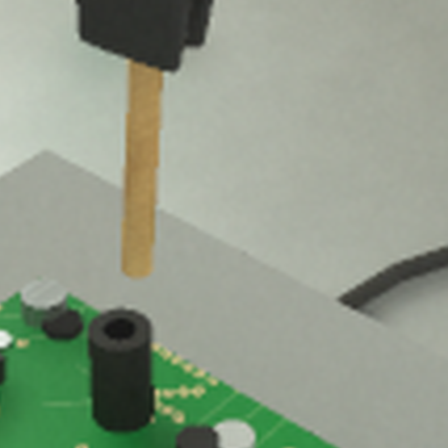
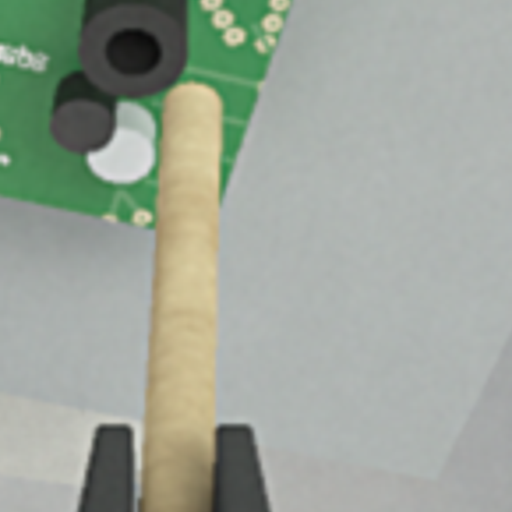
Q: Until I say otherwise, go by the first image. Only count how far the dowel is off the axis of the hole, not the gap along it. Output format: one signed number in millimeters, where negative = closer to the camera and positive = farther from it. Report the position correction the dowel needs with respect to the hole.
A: -4.3
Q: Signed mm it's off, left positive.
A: -2.7 mm
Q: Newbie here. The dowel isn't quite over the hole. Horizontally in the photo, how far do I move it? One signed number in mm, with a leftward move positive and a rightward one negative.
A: +2.7 mm
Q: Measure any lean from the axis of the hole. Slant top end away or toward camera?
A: away
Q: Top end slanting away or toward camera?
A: toward
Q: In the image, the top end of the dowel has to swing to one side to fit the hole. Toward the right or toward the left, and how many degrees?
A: Toward the left, 3°
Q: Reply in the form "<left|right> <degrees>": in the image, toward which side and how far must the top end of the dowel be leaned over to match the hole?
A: left 3
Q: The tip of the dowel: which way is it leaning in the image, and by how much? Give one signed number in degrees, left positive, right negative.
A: 3°
